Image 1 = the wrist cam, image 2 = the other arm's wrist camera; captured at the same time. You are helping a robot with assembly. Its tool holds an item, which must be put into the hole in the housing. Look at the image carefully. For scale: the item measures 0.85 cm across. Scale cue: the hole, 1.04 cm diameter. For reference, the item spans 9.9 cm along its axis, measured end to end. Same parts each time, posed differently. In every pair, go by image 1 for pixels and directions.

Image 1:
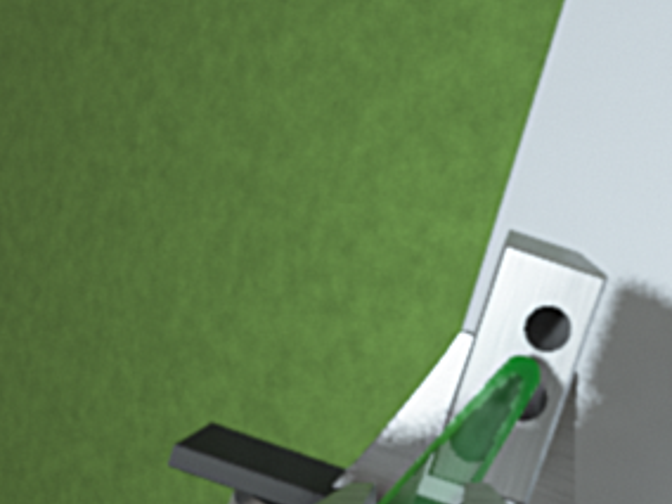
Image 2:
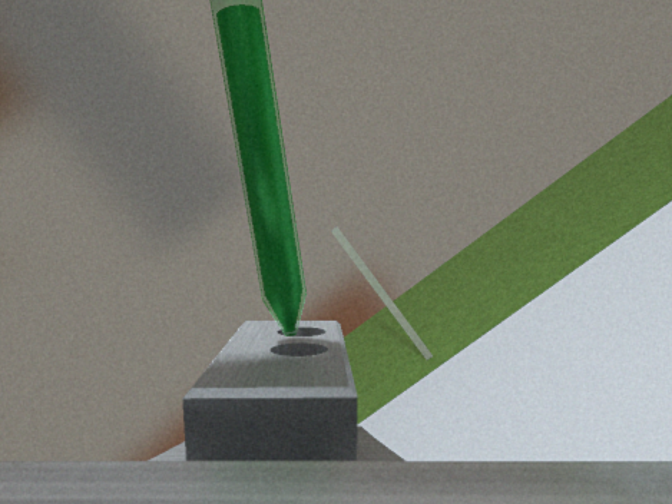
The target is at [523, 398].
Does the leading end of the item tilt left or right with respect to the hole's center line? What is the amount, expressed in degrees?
Right, 9 degrees

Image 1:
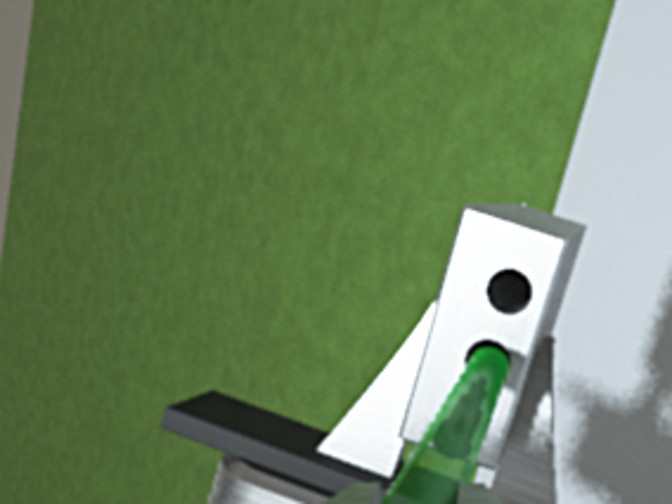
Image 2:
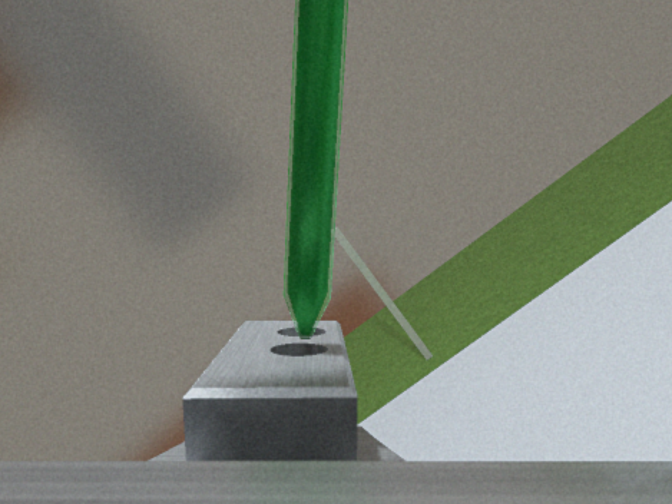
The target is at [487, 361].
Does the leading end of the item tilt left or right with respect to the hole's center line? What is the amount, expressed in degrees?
Left, 3 degrees

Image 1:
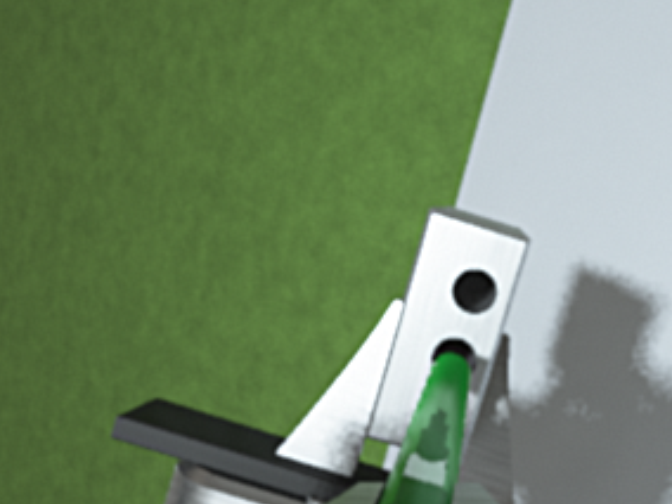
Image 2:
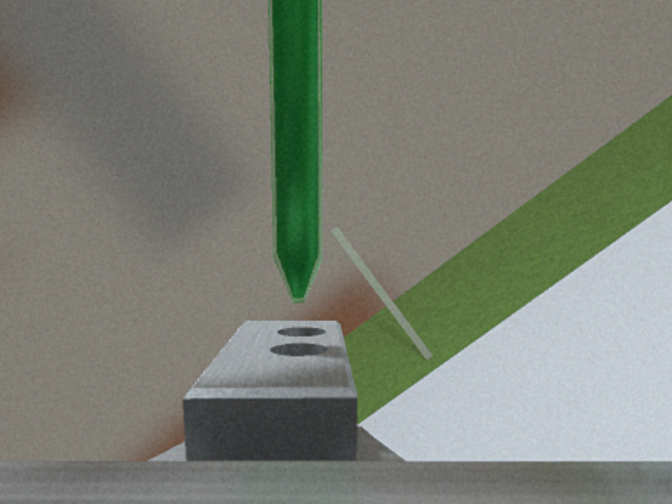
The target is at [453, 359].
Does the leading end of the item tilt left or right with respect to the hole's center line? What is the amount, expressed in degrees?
0 degrees
